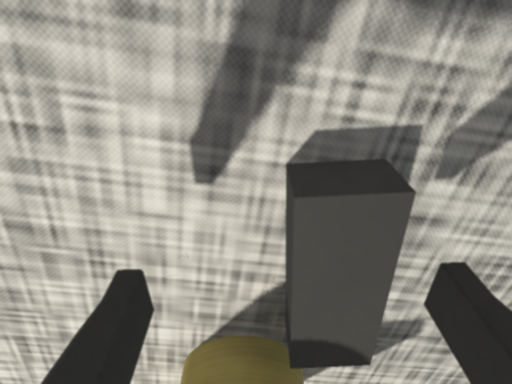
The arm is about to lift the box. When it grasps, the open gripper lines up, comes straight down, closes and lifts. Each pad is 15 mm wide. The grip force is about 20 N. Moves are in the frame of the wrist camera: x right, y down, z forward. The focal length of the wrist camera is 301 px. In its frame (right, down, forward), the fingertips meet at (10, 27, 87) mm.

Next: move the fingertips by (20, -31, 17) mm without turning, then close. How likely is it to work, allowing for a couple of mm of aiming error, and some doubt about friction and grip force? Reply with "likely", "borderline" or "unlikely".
likely
